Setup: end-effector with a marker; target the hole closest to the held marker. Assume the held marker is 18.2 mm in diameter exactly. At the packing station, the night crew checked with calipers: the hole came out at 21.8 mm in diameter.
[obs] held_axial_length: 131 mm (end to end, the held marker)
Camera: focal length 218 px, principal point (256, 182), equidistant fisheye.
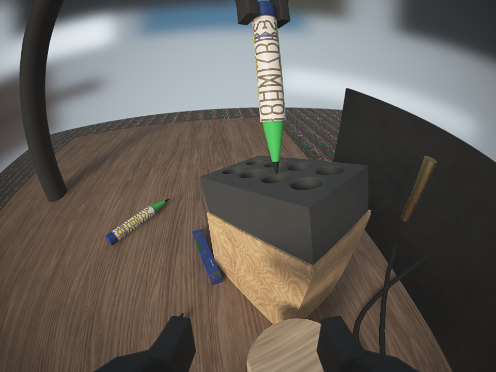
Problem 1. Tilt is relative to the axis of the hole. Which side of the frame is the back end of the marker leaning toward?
Right
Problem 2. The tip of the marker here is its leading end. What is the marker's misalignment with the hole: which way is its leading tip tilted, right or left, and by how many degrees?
Left, 6 degrees
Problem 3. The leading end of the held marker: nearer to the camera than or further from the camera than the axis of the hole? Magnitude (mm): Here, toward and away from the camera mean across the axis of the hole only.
Hard to tell from this view: somewhere between 7.0 mm nearer and 4.0 mm further. A closer look or another angle would help.
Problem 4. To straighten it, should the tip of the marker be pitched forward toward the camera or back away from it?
The tip should be pitched back away from the camera.
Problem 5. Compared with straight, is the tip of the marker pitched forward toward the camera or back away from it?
The tip is pitched forward toward the camera.
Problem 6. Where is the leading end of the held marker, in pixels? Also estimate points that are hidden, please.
(276, 173)
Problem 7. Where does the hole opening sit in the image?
(276, 177)
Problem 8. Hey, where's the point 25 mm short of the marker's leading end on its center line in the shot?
(274, 140)
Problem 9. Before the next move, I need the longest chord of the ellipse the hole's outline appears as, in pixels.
29 px
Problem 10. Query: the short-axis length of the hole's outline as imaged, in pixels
9 px
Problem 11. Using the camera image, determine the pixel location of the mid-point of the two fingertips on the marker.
(264, 21)
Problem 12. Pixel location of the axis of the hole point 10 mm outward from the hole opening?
(274, 164)
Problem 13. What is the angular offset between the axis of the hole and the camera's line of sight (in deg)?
72 degrees
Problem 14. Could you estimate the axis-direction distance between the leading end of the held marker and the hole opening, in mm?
3.0 mm
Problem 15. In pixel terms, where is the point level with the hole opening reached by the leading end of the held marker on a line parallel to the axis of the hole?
(277, 177)
